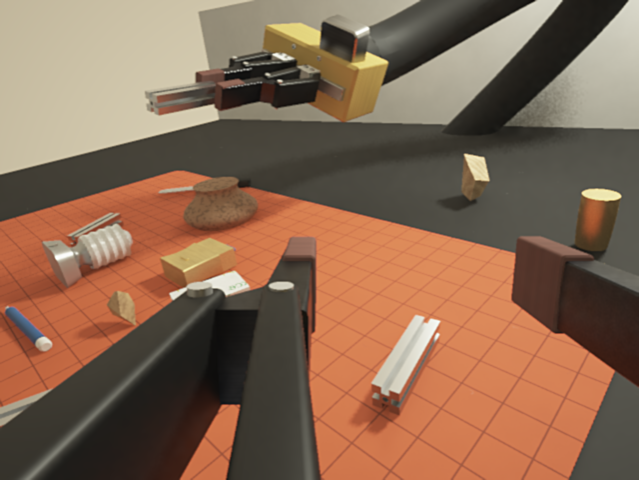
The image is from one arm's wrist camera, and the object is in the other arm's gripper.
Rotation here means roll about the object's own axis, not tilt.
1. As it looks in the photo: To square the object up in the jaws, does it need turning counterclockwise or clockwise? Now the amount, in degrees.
Clockwise, 8.2°
